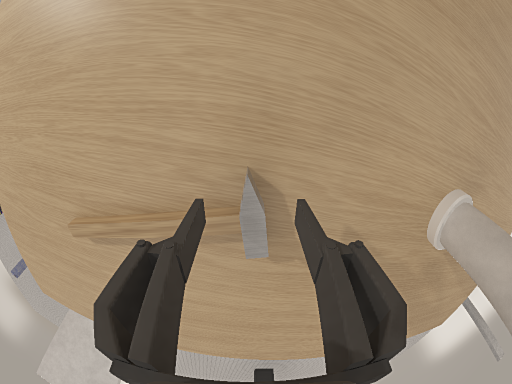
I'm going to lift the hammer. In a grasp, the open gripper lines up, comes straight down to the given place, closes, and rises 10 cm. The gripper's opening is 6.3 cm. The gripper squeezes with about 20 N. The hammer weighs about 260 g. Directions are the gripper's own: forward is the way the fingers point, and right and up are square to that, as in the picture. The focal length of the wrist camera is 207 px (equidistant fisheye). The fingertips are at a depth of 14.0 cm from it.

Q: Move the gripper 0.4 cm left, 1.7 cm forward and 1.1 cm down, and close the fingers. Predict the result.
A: The fingers miss it, and close on air.

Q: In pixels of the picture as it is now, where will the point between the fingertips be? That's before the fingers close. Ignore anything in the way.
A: (245, 212)

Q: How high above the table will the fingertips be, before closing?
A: 2.5 cm
